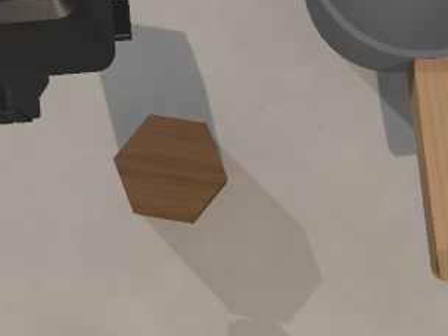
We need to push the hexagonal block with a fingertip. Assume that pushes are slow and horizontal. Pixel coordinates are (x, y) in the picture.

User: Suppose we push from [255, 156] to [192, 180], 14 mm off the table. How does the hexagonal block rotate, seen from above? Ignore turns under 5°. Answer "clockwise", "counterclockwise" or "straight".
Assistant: clockwise
